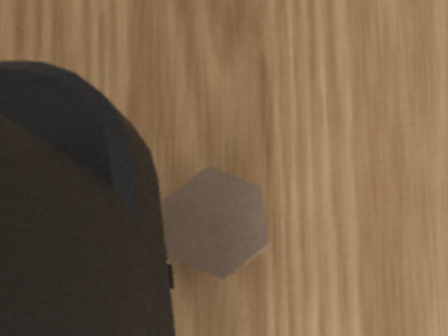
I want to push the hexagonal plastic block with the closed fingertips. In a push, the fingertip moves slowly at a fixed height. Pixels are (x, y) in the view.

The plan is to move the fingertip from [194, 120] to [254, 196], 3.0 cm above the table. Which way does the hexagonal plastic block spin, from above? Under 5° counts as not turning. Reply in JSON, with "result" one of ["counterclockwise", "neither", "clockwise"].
{"result": "clockwise"}
